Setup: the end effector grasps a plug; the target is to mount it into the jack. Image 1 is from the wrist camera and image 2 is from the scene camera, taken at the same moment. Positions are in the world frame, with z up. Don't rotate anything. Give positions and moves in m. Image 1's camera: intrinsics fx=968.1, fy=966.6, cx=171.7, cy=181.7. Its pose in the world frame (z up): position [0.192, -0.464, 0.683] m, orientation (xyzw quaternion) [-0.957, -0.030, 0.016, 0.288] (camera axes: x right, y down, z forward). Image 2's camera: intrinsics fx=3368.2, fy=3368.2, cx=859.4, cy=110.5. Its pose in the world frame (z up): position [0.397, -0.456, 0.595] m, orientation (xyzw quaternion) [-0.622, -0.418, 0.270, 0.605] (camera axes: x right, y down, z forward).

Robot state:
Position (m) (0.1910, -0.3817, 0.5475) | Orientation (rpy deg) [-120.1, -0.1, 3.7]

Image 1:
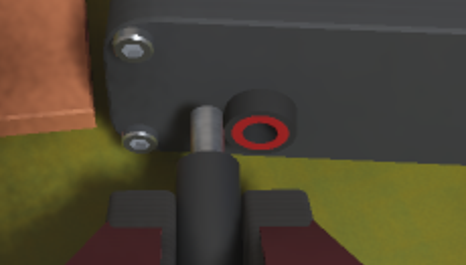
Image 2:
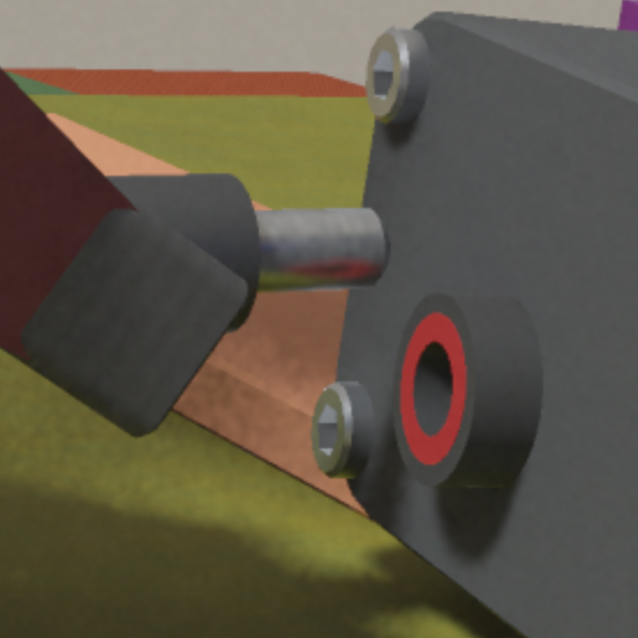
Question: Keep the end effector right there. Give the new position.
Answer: (0.1910, -0.3817, 0.5475)
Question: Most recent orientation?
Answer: [-120.1, -0.1, 3.7]
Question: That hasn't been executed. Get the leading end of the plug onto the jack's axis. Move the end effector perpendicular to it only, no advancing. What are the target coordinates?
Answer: (0.2005, -0.3817, 0.5402)
